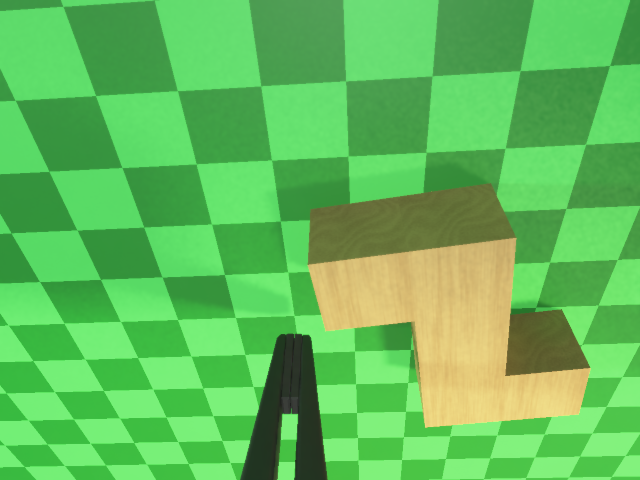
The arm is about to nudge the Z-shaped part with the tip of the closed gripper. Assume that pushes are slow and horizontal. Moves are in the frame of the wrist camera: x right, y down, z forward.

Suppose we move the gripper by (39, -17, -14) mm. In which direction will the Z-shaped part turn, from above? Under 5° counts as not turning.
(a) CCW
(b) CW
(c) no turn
b
